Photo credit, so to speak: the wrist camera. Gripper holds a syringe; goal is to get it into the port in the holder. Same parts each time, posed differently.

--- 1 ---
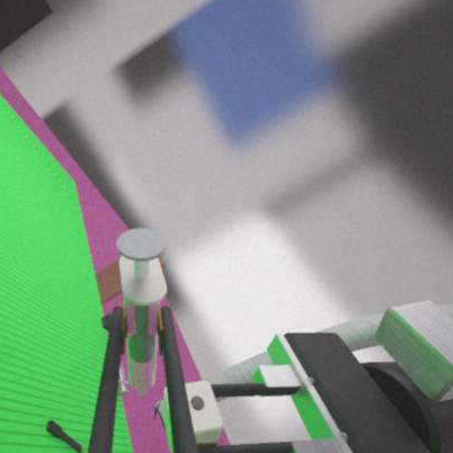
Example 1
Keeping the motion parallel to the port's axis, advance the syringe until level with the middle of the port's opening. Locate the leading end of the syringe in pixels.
[142, 398]

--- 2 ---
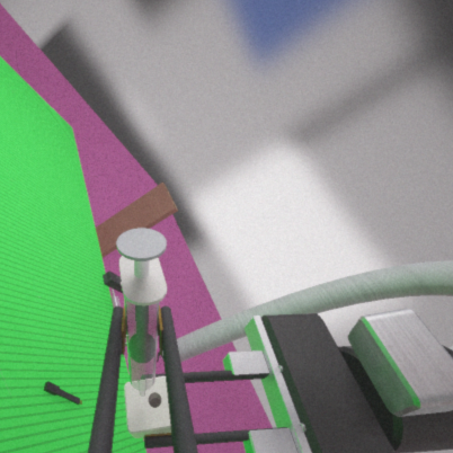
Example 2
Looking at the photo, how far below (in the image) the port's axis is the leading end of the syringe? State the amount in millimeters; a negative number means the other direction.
-1.9
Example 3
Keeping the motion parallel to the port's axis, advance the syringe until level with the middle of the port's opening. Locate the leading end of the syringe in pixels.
[143, 396]
